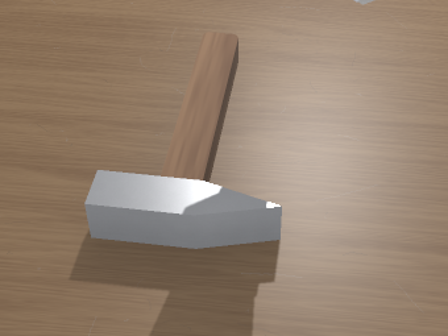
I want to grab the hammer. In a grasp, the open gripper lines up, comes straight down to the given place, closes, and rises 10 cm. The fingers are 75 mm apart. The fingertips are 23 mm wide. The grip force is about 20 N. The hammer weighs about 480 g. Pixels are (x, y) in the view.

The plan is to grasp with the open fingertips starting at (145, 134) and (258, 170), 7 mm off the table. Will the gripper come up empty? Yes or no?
No
